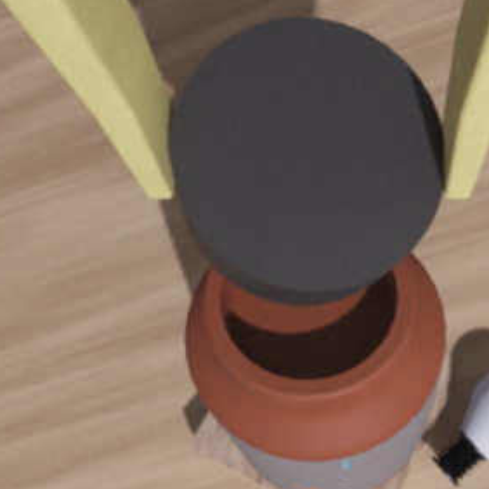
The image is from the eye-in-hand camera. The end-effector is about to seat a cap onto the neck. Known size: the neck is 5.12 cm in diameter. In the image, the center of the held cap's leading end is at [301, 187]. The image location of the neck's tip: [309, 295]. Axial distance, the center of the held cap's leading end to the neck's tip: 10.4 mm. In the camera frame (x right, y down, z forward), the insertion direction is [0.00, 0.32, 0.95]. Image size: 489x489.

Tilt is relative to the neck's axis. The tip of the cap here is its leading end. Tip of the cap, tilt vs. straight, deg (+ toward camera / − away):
-17°
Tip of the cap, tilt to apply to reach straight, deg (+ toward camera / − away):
17°
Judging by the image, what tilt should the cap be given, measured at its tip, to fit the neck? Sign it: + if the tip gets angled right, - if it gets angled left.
7°
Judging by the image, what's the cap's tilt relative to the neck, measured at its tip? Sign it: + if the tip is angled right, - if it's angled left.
-7°
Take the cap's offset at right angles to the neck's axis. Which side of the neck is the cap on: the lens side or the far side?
the far side
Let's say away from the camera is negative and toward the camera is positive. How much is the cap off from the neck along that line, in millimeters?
-22.7 mm
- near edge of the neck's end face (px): [325, 393]
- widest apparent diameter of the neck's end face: 208 px
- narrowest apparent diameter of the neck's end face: 190 px
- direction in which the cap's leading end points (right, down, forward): [-0.18, 0.05, 0.98]
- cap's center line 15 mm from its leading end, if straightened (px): [295, 150]
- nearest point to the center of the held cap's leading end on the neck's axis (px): [305, 276]
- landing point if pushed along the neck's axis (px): [304, 210]
